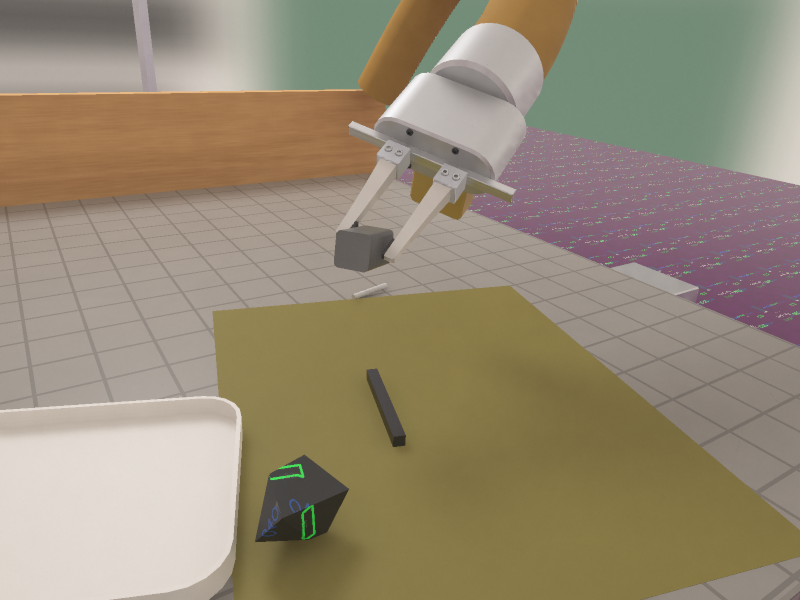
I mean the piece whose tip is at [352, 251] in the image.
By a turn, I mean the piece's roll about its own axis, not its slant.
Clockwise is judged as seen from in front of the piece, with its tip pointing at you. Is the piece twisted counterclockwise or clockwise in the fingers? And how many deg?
counterclockwise, 15°

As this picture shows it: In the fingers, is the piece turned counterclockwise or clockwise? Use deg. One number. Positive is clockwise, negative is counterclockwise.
-15

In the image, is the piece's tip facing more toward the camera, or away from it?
toward
